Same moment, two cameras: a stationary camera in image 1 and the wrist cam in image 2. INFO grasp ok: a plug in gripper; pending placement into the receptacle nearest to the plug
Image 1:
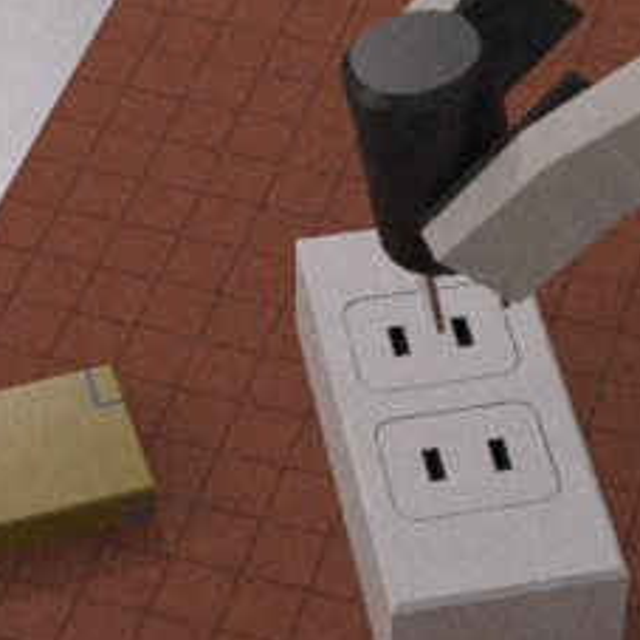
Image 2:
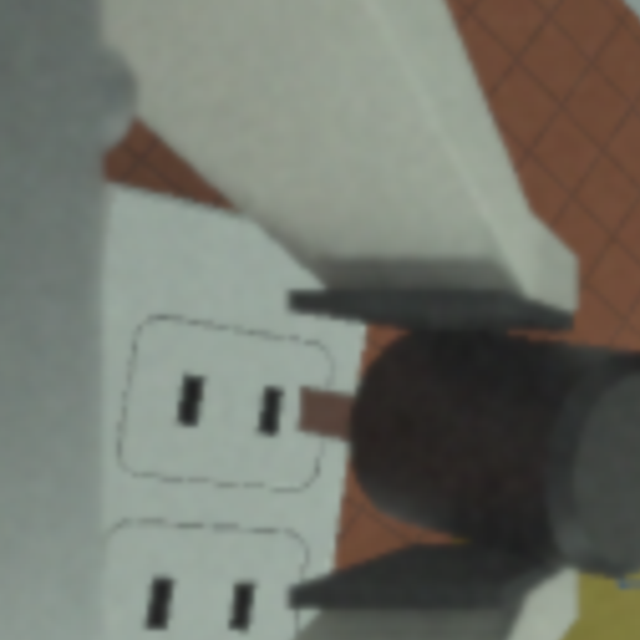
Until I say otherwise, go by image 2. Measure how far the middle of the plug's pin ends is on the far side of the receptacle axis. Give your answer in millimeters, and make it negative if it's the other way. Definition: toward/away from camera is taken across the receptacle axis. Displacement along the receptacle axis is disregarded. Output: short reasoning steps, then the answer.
Image 2: tip at (344, 407), receptacle at (231, 406)
Image 1: tip at (469, 311), receptacle at (466, 459)
Let g be the gap along the axis, d the offset away from image 2's camera, and s the offset downward in image 2
s ≈ 0.1 mm
In image 2 it looks 14.4 mm out along the axis: 0.34 g + 0.94 d = 14.4
In image 1 it looks 26.2 mm out along the axis: 0.66 g - 0.29 d + 0.7 s = 26.2
Solving: g = 40.0 mm, d = 0.9 mm
=> 0.9

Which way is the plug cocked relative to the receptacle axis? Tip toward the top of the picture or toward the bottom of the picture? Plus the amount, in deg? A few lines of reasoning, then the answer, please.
Tip at (344, 407)
50 mm back along its center line: (588, 456)
If it were straight, that would be at (536, 408)
The difference has a component of 47.9 px toward the bottom of the picture
At about 8.64 px/mm, that's 47.9 / 8.64 = 5.5 mm
Its back end leans asin(5.5 / 50) = 6° that way, so its tip points toward the top of the picture
=> Up, 6°

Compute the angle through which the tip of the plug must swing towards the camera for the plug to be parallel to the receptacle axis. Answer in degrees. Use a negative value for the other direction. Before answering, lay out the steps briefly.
If it were straight, the plug would be seen about 24° from end-on
It's seen about 33° from end-on
Its back end leans 33 - 24 = 9° further from the camera, so its tip points nearer to the camera
=> -9

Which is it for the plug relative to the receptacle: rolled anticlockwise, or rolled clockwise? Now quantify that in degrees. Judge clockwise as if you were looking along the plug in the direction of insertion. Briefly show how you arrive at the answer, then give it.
Across its tip, its midline runs from (342, 429) to (345, 385)
Matched to the receptacle, that would run from (340, 429) to (348, 385)
So it's rolled about 8° anticlockwise
=> Anticlockwise, 8°
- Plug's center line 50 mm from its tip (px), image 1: (424, 95)
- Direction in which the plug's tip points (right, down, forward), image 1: [0.16, 0.77, 0.62]
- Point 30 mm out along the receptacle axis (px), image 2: (307, 406)
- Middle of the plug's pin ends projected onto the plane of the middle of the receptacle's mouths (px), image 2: (236, 406)
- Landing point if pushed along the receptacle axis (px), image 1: (462, 460)

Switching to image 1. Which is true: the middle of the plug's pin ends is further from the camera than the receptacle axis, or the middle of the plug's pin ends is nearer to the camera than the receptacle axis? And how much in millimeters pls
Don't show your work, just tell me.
Nearer, 0.3 mm
